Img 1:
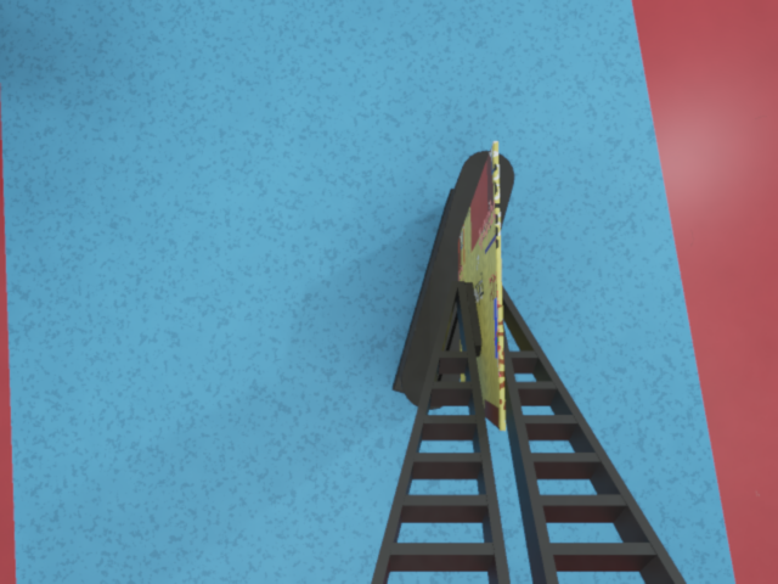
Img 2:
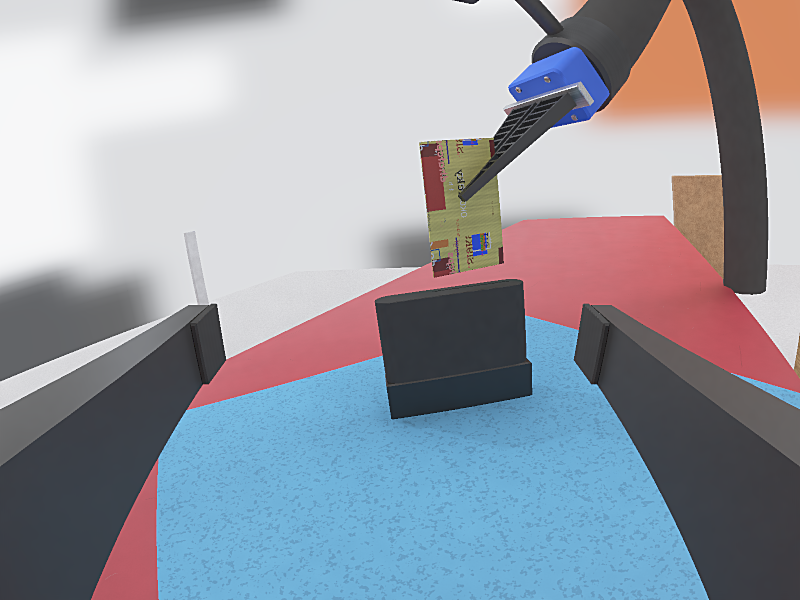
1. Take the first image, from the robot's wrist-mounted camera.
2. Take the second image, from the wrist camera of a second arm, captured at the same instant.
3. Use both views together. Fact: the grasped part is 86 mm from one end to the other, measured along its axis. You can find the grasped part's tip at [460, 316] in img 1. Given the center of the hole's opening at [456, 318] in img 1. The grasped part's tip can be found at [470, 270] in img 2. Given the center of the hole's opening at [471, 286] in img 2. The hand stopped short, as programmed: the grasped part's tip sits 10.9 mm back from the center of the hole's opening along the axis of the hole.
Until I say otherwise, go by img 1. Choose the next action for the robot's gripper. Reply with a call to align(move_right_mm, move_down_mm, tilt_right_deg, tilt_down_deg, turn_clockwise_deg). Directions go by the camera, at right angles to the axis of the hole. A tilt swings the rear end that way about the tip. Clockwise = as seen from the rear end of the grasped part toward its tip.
align(-0.1, 0.0, 3, 0, 16)
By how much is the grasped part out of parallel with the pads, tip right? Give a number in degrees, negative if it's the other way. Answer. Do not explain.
+3.0
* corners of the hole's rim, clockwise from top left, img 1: [473, 250], [477, 251], [438, 388], [435, 387]
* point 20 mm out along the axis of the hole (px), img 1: [464, 314]
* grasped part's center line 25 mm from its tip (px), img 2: [467, 233]
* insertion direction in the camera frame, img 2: [0.13, 0.96, 0.24]
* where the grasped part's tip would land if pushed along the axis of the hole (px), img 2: [471, 286]
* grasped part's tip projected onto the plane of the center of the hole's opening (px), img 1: [456, 318]
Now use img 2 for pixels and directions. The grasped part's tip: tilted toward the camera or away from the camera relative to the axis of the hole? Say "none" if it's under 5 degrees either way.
none
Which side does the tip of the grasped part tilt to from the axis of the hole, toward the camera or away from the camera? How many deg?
away, 2.7 degrees
